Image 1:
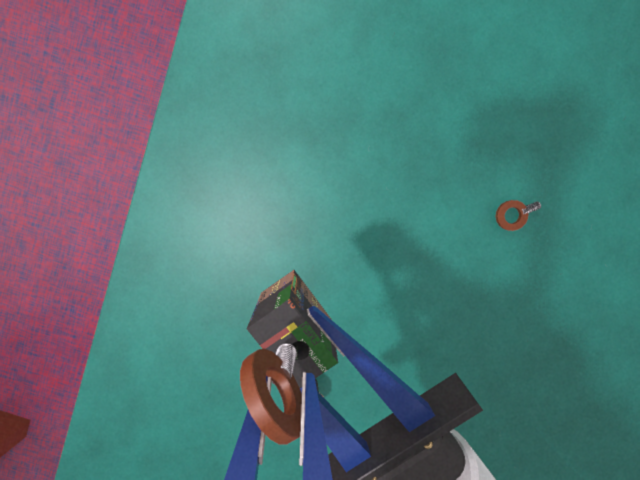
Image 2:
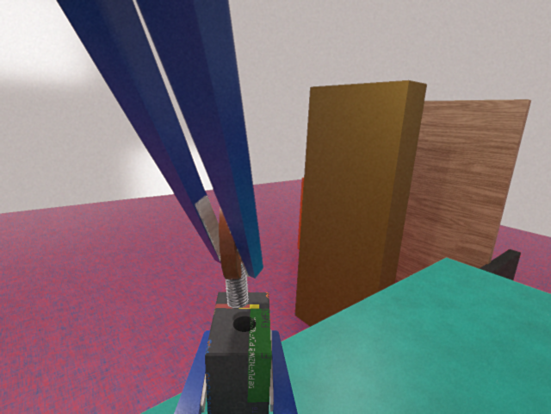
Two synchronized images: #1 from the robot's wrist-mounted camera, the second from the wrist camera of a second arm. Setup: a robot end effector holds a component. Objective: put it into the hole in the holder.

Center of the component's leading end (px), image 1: (286, 352)
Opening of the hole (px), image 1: (299, 350)
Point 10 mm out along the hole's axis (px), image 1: (299, 362)
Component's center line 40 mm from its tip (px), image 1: (267, 419)
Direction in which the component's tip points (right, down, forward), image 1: [0.05, -0.19, 0.98]
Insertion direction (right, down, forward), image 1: [-0.03, -0.18, 0.98]
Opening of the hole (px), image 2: (244, 323)
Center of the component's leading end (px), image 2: (238, 302)
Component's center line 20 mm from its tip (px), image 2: (234, 254)
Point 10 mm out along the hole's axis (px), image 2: (244, 301)
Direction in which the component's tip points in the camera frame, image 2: [0.03, 0.95, 0.31]
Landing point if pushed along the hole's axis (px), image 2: (238, 315)
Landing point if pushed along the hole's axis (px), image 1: (287, 345)

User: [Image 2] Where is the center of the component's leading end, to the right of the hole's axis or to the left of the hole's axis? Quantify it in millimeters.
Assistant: Left, 2 mm

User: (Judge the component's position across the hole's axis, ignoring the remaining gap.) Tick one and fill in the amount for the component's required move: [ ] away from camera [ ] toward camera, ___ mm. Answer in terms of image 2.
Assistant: Toward camera, 5 mm

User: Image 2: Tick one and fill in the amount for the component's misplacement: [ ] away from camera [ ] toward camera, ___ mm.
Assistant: Away from camera, 5 mm

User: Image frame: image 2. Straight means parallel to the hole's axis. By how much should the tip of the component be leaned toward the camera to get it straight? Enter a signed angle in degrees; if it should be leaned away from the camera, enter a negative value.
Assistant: -2°

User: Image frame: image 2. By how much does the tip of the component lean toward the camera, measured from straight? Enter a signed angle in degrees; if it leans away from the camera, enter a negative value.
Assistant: 2°

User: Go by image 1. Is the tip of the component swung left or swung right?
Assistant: It's swung right.

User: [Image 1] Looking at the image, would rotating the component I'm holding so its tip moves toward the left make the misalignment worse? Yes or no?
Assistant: No
